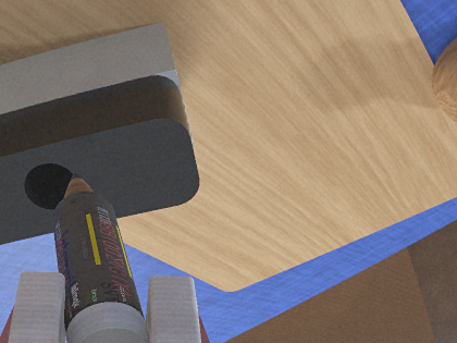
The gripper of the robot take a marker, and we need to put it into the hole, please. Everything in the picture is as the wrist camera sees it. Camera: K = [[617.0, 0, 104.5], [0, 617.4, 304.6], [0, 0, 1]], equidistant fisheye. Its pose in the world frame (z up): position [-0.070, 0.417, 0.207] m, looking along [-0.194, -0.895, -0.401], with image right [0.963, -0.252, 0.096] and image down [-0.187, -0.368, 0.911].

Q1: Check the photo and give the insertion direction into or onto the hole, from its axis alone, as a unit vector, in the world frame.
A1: [0.00, -0.43, -0.90]

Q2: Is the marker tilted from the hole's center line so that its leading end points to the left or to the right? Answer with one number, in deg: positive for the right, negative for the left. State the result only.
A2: -8

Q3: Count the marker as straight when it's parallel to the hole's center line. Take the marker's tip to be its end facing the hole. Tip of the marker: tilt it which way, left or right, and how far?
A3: 8° to the right

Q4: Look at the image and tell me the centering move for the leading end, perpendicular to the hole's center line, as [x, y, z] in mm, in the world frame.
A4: [-13.4, -9.0, 4.3]

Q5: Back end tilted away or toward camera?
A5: toward

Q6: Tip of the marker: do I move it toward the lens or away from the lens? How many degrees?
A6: Toward the lens, 4°

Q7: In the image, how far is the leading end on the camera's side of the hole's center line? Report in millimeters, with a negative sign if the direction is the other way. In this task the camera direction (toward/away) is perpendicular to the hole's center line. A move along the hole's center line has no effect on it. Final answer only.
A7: +14.8

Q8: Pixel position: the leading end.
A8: (75, 175)

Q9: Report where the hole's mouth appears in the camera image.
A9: (50, 186)

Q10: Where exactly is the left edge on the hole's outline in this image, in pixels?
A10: (24, 183)

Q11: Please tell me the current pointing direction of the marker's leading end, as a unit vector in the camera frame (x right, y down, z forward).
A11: [-0.13, -0.62, 0.77]

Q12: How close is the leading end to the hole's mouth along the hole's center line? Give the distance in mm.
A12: 14.7 mm

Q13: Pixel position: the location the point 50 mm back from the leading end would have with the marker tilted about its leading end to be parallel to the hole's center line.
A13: (64, 268)

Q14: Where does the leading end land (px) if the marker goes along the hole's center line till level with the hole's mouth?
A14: (77, 155)

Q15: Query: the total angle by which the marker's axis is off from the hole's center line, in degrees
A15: 9°
